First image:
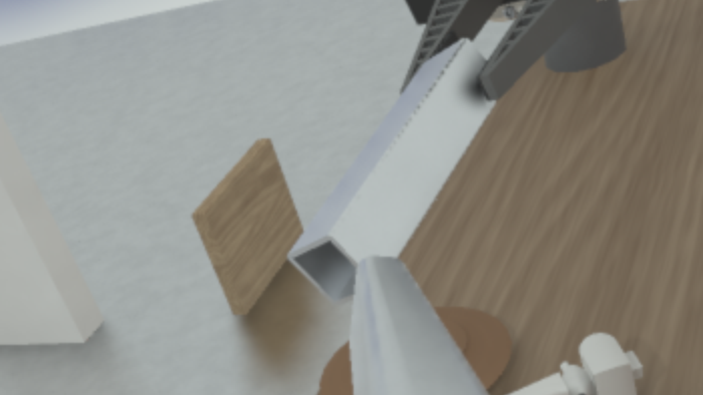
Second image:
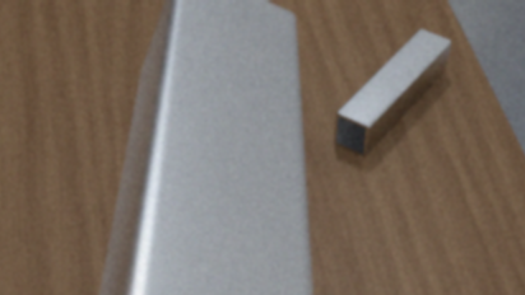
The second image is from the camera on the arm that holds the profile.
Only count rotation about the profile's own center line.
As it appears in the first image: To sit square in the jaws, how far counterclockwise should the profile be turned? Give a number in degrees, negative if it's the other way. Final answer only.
-17
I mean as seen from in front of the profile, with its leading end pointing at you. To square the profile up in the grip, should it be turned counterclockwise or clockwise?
clockwise
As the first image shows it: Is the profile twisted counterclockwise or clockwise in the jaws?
counterclockwise
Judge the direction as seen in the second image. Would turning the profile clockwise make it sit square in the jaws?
no
